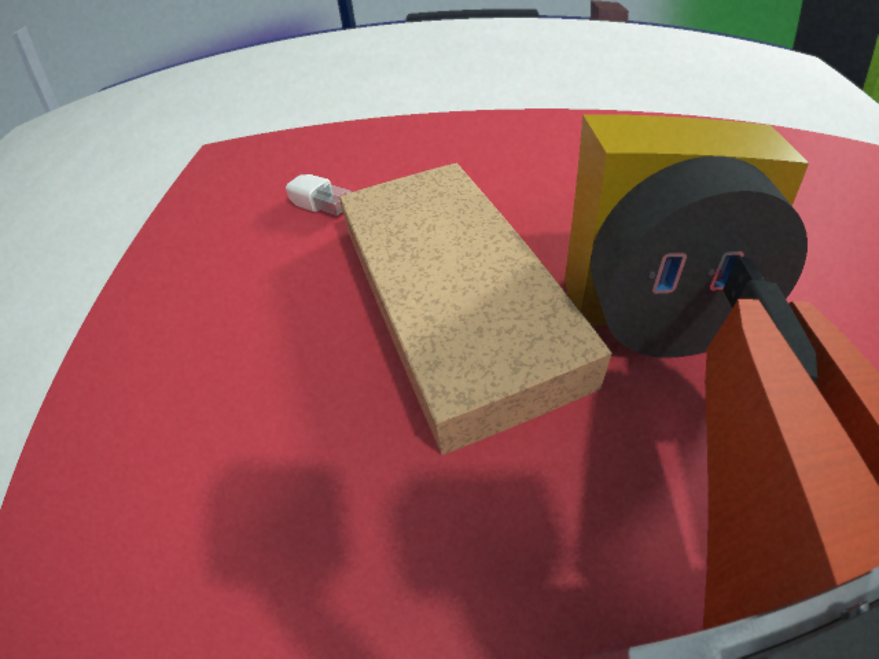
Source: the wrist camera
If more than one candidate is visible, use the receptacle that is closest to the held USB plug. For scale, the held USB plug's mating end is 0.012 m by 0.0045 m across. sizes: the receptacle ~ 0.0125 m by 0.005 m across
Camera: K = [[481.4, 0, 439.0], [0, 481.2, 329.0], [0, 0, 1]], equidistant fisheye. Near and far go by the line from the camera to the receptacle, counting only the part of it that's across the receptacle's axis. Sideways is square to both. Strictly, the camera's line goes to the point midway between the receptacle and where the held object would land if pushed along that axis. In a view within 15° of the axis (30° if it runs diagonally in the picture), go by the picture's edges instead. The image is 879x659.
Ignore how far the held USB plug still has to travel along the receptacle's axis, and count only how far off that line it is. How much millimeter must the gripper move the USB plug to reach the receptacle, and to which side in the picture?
2 mm to the left
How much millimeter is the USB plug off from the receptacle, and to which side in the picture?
2 mm to the right
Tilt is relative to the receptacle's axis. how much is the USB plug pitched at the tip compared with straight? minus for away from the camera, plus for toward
-8°
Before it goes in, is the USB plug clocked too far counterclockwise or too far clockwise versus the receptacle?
clockwise
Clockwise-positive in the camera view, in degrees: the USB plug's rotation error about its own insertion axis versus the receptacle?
6°
